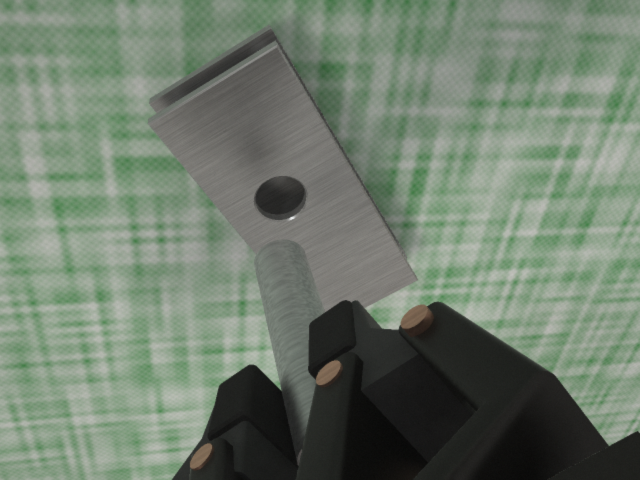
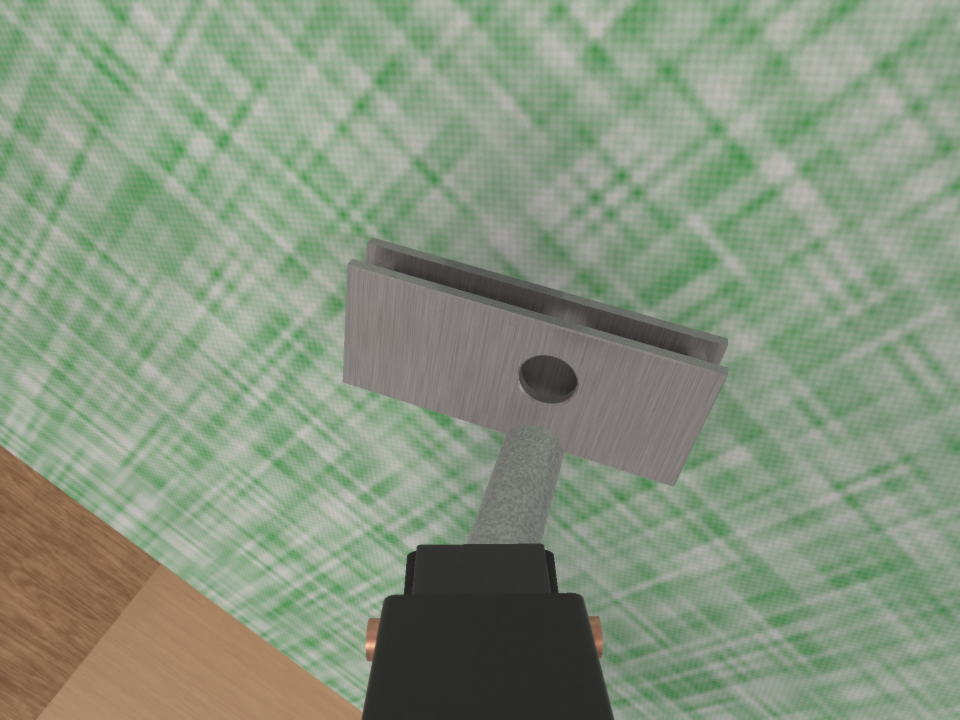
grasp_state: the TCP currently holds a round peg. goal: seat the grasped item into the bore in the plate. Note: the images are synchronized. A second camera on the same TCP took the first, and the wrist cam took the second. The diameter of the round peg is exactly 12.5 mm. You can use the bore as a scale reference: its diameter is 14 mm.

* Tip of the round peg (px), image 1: (280, 261)
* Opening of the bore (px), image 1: (281, 199)
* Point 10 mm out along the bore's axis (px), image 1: (286, 220)
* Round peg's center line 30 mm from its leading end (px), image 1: (305, 350)
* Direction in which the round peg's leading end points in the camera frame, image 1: [-0.22, -0.57, 0.79]
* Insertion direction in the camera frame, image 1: [-0.19, -0.60, 0.78]
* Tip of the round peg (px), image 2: (533, 448)
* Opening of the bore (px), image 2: (547, 381)
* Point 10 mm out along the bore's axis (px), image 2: (538, 407)
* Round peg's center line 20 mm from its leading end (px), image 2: (509, 524)
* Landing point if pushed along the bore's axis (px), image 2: (558, 372)
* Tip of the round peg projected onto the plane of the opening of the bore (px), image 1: (267, 200)
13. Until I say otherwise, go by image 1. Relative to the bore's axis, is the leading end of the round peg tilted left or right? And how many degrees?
Left, 1.9 degrees
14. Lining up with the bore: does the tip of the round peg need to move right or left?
Right
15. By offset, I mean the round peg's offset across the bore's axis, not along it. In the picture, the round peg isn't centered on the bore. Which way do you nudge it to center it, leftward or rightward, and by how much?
Rightward, 3.8 mm
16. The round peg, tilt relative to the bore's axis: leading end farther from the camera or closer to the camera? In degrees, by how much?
Farther, 1.3 degrees
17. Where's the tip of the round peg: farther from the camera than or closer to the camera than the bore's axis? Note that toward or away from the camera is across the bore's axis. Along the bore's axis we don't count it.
Closer
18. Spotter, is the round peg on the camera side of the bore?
Yes
